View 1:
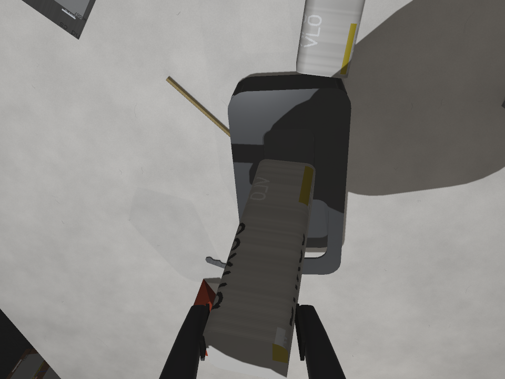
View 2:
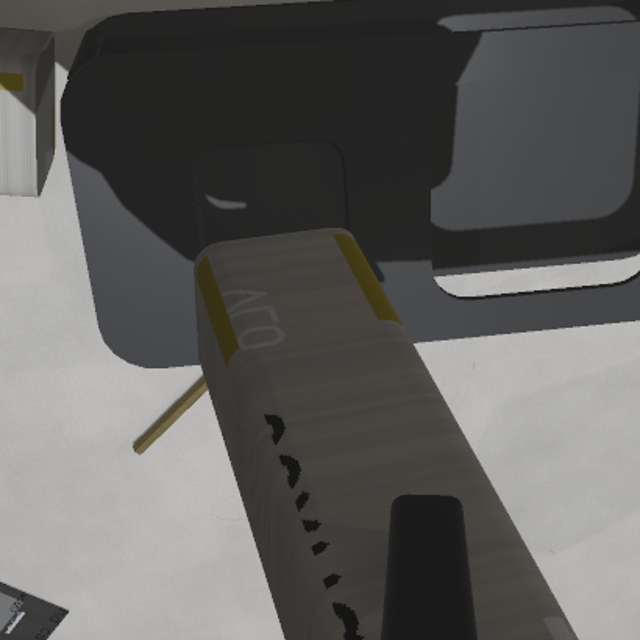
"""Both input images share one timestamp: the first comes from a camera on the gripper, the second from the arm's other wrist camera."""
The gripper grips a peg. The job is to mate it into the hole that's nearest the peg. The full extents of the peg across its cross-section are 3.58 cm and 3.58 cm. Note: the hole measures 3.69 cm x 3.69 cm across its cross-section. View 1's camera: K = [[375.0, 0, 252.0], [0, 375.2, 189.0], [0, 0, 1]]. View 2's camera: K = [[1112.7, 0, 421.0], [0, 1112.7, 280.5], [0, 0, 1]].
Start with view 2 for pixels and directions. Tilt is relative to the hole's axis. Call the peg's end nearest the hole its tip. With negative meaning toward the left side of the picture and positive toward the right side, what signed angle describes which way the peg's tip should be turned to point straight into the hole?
+10.9°
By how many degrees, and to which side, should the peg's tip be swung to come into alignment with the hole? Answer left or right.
10.9 degrees, right
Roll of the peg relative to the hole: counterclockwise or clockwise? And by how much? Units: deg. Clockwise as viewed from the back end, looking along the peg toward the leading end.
clockwise, 3.5 degrees
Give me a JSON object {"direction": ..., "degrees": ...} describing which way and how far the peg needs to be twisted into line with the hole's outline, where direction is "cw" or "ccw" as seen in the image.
{"direction": "ccw", "degrees": 3.5}
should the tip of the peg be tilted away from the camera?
yes
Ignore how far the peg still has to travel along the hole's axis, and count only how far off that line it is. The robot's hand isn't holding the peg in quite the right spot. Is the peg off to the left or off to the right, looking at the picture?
It's off to the left.
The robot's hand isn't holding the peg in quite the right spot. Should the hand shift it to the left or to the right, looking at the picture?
It should shift it to the right.
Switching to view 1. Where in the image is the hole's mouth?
[288, 153]
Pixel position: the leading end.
[286, 183]
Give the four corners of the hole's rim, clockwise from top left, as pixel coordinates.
[263, 131], [314, 129], [313, 174], [265, 175]
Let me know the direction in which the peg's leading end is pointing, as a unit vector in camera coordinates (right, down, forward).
[0.22, -0.66, 0.72]
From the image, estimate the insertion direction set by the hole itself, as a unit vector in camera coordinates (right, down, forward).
[0.10, -0.52, 0.85]
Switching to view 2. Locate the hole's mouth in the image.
[273, 213]
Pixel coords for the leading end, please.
[277, 302]
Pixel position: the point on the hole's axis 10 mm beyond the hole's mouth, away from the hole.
[274, 229]
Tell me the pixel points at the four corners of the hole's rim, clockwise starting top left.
[191, 151], [340, 140], [348, 270], [208, 282]
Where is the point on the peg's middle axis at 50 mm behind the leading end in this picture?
[341, 454]
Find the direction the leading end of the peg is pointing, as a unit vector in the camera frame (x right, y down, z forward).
[-0.34, -0.55, 0.76]
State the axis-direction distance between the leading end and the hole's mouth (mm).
45.7 mm
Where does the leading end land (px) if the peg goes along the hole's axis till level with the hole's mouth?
[269, 216]
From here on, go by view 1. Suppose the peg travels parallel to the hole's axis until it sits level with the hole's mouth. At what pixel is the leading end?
[287, 152]
